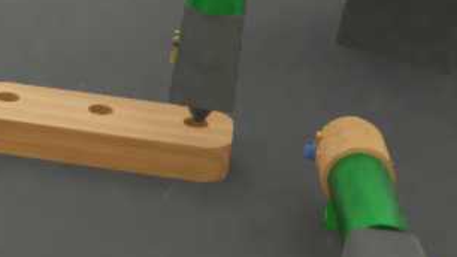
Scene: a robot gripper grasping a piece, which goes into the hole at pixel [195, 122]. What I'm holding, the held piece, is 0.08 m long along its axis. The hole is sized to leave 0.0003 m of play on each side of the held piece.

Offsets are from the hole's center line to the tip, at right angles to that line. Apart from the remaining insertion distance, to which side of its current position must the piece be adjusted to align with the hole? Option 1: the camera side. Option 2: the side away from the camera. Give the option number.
2
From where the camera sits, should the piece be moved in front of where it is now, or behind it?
behind
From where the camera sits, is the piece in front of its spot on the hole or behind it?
in front
